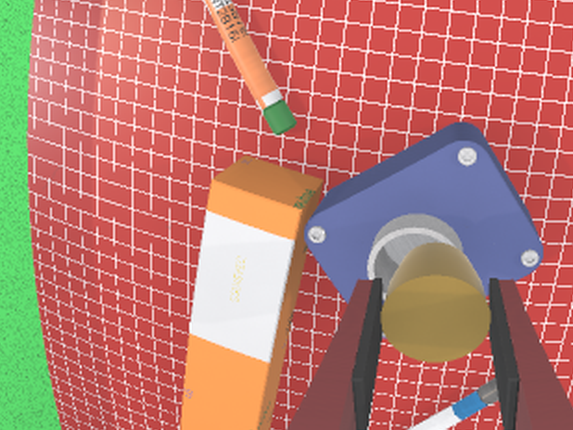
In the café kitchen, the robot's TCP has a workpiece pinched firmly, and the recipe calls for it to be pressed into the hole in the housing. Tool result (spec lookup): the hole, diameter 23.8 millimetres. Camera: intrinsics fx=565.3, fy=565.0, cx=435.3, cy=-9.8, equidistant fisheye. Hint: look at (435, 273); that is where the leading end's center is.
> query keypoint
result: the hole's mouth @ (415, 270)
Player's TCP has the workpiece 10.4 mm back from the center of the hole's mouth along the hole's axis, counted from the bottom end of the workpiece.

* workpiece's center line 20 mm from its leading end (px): (435, 313)
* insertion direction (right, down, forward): [0.02, 0.03, 1.00]
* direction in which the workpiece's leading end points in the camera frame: [0.00, 0.00, 1.00]
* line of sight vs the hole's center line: 27°
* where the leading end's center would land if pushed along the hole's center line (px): (436, 257)
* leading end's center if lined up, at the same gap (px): (413, 287)
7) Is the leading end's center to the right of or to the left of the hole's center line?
right
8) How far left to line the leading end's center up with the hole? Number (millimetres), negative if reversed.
5.5
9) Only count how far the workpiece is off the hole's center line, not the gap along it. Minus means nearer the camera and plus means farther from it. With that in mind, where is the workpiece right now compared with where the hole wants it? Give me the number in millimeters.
-4.8 mm
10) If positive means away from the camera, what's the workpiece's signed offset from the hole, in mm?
-4.8 mm
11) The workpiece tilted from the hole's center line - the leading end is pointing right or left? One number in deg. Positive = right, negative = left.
-1
